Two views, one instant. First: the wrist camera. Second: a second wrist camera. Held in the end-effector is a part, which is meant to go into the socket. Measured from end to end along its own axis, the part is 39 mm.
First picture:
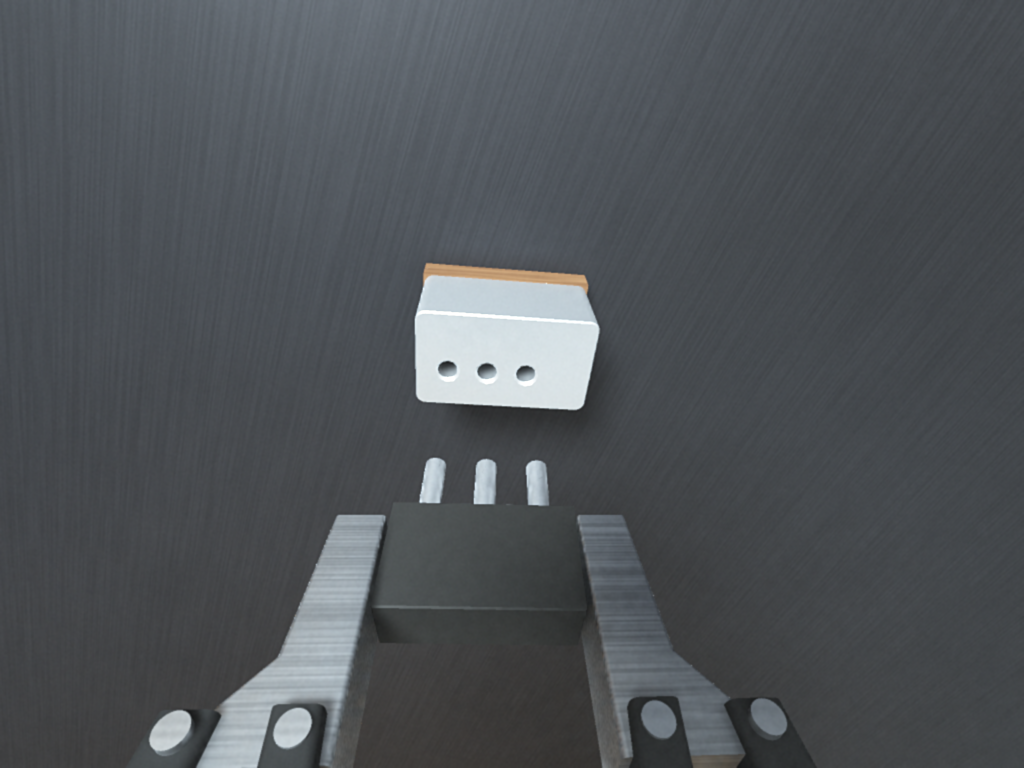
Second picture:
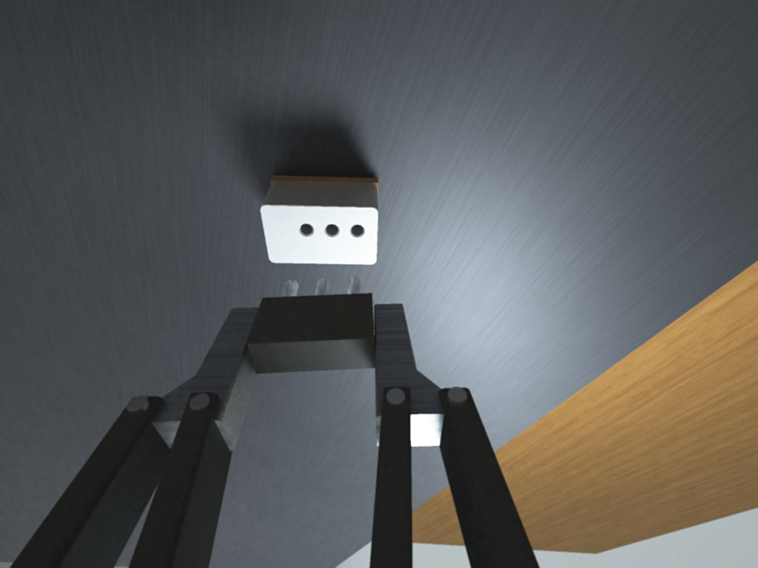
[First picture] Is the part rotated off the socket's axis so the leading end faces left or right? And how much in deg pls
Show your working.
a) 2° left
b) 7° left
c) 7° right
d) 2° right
Leading end at [486, 466]
30 mm back along its center line: [481, 581]
If it were straight, that would be at [485, 575]
The difference has a component of 4.4 px left
At about 5.24 px/mm, that's 4.4 / 5.24 = 0.8 mm
Its rear end leans asin(0.8 / 30) = 2° that way, so its leading end points right
=> d
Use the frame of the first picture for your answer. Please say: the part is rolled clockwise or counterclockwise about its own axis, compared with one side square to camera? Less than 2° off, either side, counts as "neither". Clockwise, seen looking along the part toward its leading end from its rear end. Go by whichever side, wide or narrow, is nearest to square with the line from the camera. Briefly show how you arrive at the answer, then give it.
Across its leading end, its midline runs from [426, 464] to [545, 467]
Square to the camera, that would run from [426, 463] to [545, 468]
So it's rolled about 1° counterclockwise
=> neither
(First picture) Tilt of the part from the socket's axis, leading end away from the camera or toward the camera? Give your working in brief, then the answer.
If it were straight, the part would be seen about 43° from end-on
It's seen about 47° from end-on
Its rear end leans 47 - 43 = 4° away from the camera, so its leading end points toward the camera
=> Toward
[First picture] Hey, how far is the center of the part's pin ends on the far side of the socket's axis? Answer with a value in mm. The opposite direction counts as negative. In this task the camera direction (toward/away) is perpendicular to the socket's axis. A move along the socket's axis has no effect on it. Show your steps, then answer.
The first picture: leading end at [486, 466], socket at [486, 373]
The second picture: leading end at [323, 283], socket at [331, 230]
Let g be the gap along the axis, d the offset away from the first picture's camera, and s the offset to the right in the first picture
s ≈ 0.0 mm
In the first picture it looks 22.3 mm out along the axis: 0.54 g + 0.84 d = 22.3
In the second picture it looks 20.5 mm out along the axis: 0.51 g - 0.84 d + 0.21 s = 20.5
Solving: g = 40.8 mm, d = 0.3 mm
=> 0.3
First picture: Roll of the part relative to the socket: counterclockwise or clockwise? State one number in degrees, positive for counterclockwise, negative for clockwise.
3
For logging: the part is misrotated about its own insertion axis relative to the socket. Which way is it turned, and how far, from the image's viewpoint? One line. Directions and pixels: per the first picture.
counterclockwise 3 degrees
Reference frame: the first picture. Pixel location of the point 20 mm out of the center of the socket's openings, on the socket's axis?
[486, 412]
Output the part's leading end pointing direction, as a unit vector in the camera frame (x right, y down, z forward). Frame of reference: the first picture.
[-0.01, -0.61, 0.79]
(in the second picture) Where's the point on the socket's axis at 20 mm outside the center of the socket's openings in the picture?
[328, 253]
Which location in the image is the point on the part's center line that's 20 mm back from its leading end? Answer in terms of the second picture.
[318, 316]
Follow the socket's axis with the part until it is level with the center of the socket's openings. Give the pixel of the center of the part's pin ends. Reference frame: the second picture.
[331, 230]
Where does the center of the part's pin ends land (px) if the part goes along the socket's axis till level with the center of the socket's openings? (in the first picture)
[486, 373]
